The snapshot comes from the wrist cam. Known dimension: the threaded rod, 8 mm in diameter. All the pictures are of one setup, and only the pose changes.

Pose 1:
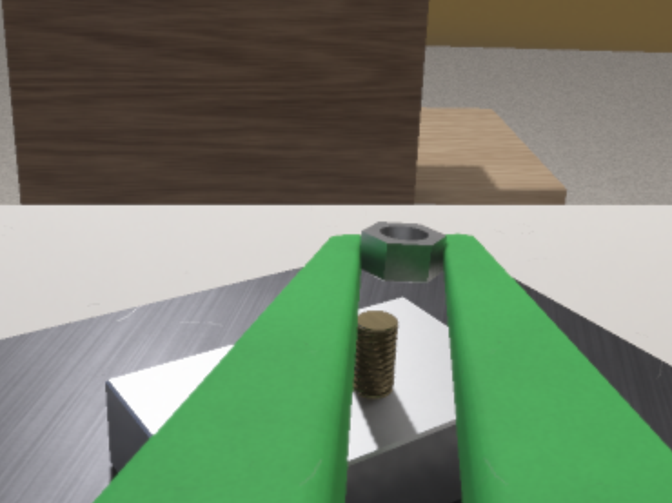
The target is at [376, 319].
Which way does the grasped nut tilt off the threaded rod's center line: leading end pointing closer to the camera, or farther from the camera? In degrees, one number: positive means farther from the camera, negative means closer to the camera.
-7
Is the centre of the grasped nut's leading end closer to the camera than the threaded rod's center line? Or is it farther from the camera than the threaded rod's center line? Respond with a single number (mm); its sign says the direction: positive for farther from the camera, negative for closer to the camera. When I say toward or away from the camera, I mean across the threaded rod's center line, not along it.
-0.1
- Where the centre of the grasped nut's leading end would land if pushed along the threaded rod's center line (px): [397, 321]

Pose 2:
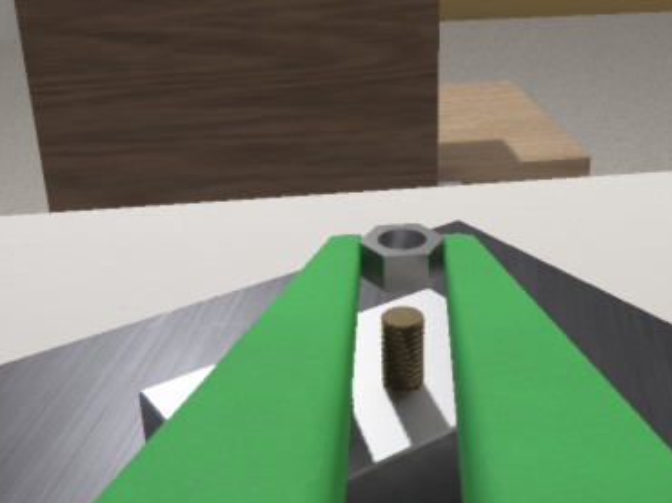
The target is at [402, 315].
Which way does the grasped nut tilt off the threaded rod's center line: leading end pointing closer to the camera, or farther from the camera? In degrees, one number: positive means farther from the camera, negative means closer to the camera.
0
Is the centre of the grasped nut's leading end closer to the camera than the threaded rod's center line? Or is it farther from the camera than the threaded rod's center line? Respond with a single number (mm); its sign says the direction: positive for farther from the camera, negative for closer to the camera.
0.0
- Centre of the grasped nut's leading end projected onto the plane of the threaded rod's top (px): [402, 315]

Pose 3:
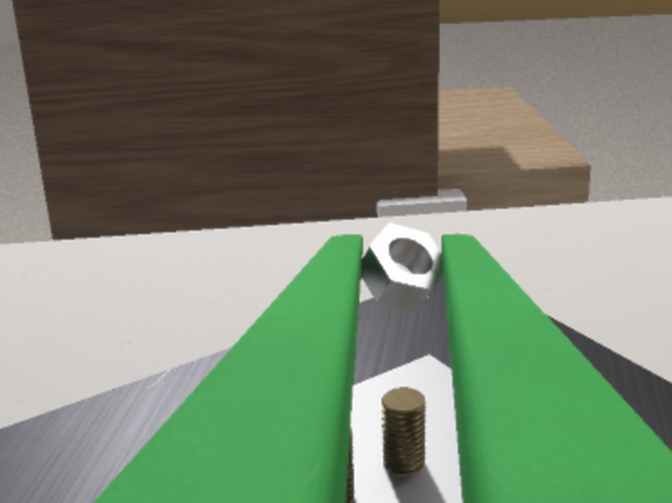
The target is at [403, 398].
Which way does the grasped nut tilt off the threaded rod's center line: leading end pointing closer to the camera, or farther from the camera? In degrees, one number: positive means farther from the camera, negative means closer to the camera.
22
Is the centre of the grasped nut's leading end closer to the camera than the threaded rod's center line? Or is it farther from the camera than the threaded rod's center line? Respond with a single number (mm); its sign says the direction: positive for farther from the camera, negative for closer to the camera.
8.2
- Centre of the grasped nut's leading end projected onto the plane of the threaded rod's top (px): [395, 373]

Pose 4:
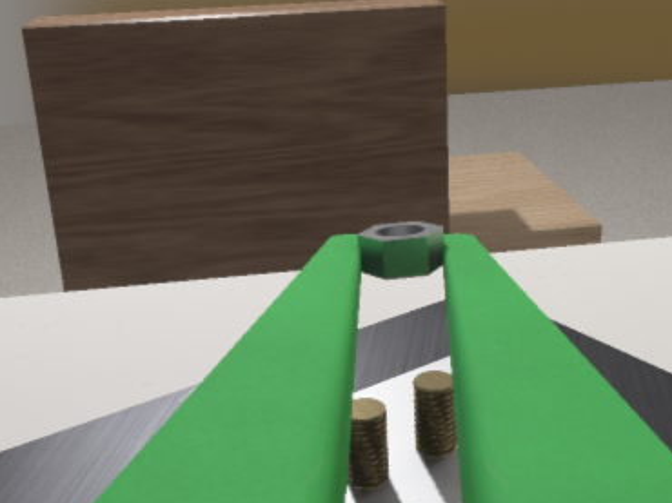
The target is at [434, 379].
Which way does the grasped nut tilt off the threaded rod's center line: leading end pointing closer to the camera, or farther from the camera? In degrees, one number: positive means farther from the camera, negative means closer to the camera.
-7
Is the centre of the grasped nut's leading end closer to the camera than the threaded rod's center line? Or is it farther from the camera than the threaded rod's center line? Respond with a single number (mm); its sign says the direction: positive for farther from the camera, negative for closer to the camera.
-0.8
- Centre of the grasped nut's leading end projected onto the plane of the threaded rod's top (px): [407, 382]

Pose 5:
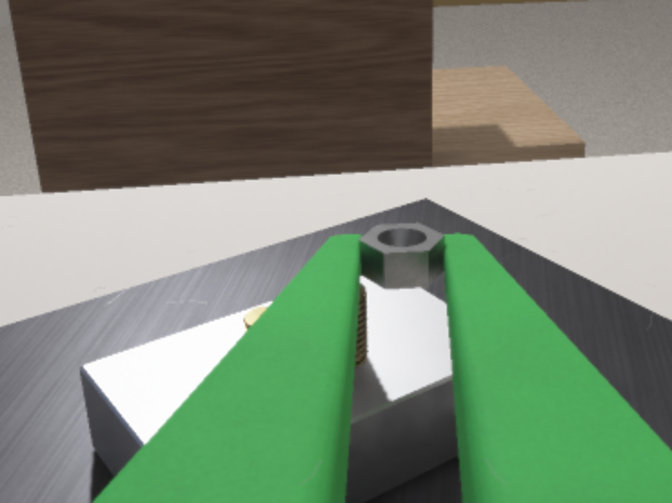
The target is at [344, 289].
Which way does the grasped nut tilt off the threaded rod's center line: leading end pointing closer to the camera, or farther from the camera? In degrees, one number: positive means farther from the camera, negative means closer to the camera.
-3
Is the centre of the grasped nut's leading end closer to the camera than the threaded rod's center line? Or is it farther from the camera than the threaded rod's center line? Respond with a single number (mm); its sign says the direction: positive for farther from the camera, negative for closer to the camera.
-0.4
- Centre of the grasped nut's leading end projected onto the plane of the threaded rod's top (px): [402, 288]

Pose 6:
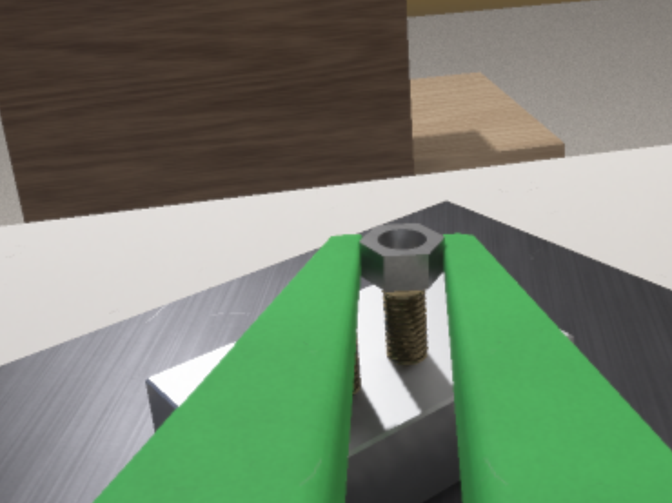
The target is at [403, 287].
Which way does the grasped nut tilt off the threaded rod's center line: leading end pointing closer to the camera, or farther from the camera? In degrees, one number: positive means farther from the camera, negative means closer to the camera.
0
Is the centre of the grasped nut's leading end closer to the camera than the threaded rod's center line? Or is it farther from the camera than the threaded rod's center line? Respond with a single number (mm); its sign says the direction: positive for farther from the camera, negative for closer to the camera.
-3.5
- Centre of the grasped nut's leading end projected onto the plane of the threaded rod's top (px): [403, 296]

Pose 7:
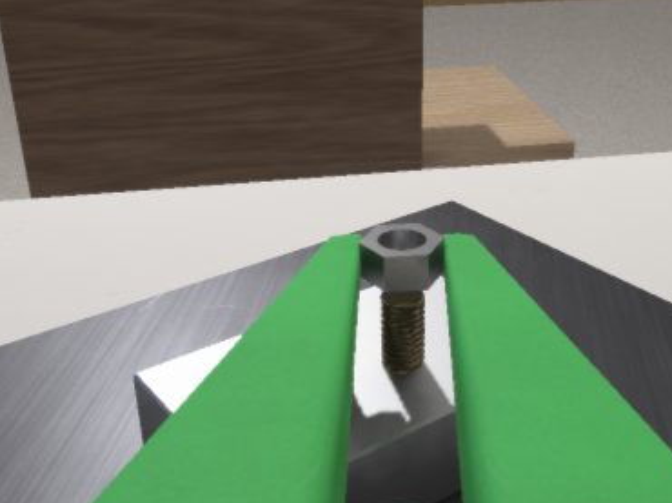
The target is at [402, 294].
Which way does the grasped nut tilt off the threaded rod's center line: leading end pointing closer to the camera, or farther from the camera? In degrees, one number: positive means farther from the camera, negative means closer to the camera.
0
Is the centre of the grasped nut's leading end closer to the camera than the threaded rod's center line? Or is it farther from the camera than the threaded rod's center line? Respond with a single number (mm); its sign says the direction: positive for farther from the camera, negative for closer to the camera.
1.3
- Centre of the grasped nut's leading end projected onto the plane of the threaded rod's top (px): [402, 290]

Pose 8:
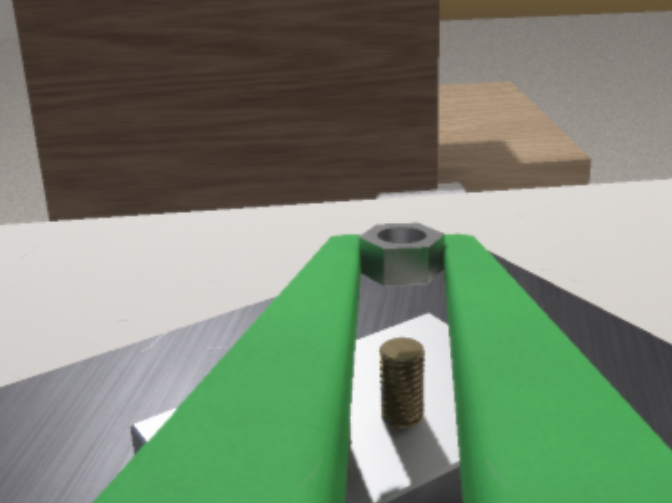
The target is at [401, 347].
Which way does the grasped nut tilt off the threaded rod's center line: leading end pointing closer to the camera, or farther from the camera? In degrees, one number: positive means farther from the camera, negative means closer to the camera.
-5
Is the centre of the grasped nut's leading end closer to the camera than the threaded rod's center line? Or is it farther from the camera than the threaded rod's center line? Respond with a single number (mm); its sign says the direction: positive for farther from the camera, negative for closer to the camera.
6.3
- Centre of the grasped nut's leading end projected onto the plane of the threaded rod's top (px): [402, 329]
